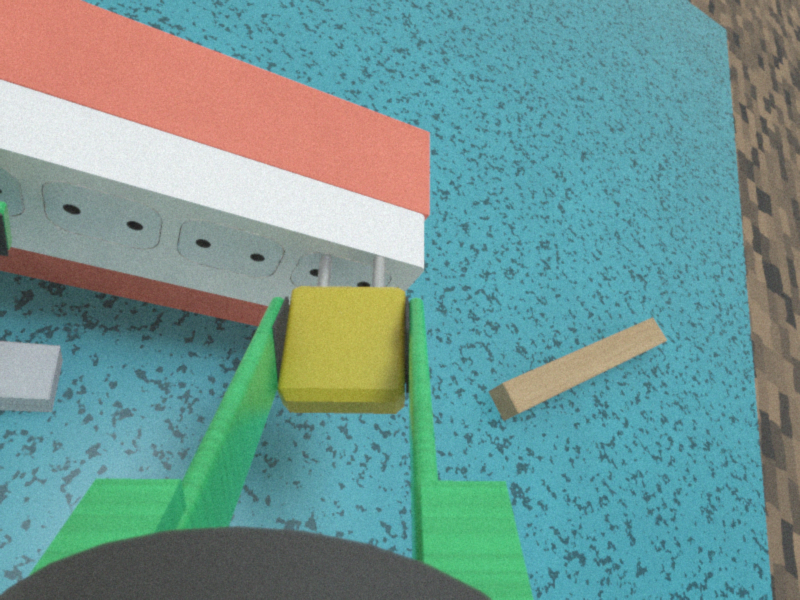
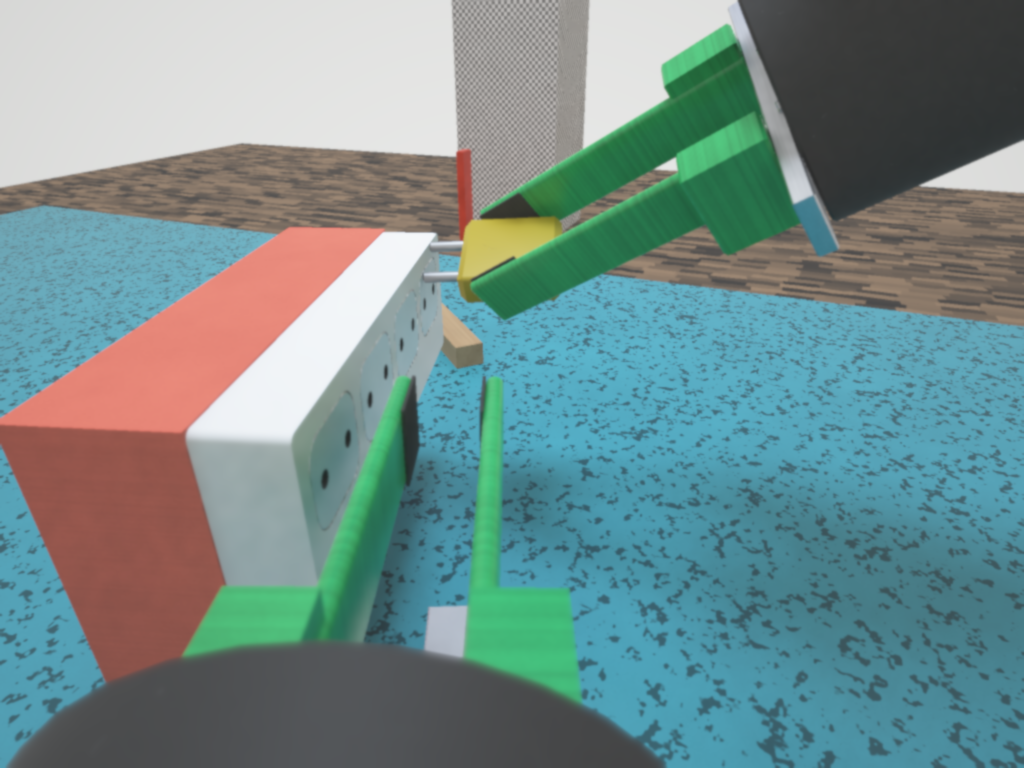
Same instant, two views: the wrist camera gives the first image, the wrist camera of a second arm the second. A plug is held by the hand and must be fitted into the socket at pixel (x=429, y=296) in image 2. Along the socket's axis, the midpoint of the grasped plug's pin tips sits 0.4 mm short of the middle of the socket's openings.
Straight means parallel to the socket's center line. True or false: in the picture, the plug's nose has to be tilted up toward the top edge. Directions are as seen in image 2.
True
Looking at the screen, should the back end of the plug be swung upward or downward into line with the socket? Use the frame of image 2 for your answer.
downward
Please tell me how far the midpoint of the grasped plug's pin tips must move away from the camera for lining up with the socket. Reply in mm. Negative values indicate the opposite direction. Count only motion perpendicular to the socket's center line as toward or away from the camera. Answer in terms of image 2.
5.9
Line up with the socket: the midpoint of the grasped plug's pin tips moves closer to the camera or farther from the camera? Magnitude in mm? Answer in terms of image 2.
Farther, 5.9 mm
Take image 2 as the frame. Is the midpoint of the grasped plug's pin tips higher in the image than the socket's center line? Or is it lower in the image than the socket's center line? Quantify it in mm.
Higher, 14.5 mm
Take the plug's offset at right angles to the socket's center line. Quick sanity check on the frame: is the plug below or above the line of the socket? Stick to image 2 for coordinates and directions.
Above
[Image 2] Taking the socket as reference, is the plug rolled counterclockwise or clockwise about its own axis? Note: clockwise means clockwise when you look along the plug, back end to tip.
Counterclockwise
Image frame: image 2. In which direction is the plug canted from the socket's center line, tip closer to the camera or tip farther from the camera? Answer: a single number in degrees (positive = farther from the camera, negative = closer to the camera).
2
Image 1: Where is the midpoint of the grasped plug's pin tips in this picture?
[352, 258]
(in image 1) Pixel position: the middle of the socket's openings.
[340, 279]
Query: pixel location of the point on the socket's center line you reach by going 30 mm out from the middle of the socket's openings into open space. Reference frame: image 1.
[333, 350]
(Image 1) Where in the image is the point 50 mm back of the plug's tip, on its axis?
[343, 386]
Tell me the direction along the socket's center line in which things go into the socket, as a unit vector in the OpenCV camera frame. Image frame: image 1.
[0.03, -0.86, 0.51]
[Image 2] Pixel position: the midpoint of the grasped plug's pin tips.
[427, 262]
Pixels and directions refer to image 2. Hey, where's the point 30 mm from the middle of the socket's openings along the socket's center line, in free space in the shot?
[497, 298]
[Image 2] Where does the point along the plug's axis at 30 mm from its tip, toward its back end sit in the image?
[497, 259]
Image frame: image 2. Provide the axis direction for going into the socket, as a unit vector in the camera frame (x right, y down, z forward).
[-1.00, -0.04, 0.08]
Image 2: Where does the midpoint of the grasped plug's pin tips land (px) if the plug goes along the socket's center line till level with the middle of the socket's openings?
[426, 262]
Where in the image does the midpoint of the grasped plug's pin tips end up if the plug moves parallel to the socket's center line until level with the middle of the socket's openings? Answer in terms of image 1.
[352, 257]
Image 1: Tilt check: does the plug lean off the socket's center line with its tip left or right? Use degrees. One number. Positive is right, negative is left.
0
